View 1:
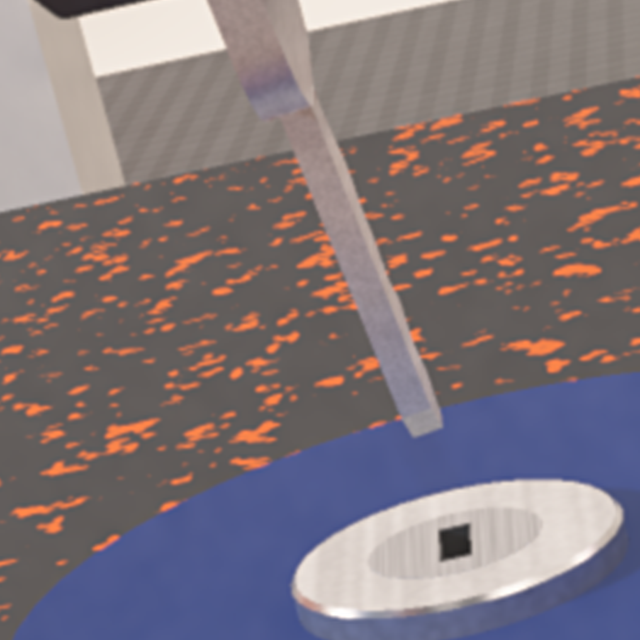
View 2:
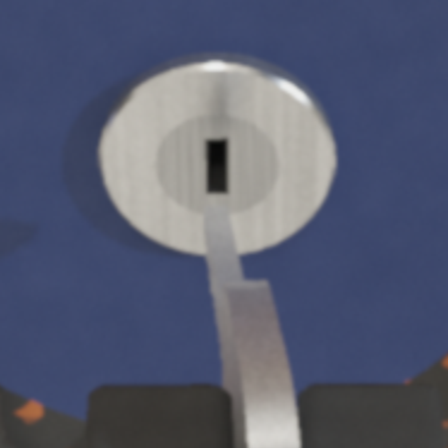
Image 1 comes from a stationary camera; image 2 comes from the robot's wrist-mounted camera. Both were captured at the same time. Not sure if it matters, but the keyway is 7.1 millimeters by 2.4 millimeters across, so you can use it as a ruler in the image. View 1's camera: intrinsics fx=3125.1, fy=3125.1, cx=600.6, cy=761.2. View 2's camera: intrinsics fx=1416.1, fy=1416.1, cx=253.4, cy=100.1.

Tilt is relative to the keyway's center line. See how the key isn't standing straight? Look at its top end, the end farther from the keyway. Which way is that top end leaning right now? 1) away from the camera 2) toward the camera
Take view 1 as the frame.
2
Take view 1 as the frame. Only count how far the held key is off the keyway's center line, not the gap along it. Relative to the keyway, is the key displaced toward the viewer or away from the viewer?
Away from the viewer
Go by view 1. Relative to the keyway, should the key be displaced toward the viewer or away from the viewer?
Toward the viewer
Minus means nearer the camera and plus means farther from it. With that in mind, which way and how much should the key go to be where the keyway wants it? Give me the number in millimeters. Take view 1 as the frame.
-0.7 mm
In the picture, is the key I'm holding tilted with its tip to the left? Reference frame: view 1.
No
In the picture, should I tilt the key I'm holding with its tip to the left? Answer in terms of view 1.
Yes
